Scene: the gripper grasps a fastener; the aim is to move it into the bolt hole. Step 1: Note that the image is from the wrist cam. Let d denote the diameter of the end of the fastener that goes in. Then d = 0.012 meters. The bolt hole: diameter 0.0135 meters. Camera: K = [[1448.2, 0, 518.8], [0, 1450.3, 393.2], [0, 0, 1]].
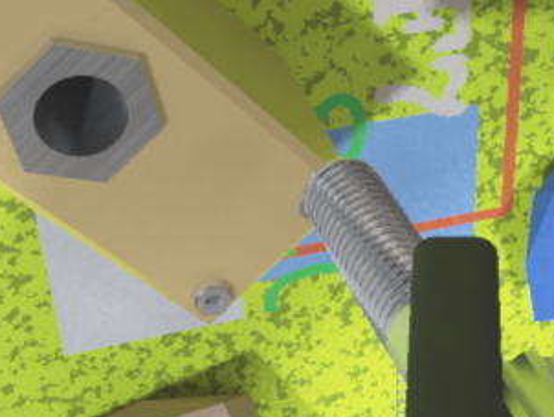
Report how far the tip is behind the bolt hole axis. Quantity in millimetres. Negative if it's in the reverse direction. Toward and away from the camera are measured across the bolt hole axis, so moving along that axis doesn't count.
+12.0

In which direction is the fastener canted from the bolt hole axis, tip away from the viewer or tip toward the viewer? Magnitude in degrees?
Away, 5°

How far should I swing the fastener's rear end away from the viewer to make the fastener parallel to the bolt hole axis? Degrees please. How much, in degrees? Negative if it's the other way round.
+5

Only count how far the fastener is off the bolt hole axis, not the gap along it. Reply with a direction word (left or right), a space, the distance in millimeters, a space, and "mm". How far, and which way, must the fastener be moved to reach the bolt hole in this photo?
left 29.5 mm

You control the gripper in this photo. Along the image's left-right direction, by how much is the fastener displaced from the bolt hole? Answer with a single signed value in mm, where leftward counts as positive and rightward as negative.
-29.5 mm
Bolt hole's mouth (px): (81, 116)
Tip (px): (341, 193)
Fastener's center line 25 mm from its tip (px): (400, 285)
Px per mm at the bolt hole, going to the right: 7.0
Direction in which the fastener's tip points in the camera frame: [-0.39, -0.58, 0.72]
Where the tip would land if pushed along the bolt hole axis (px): (295, 105)
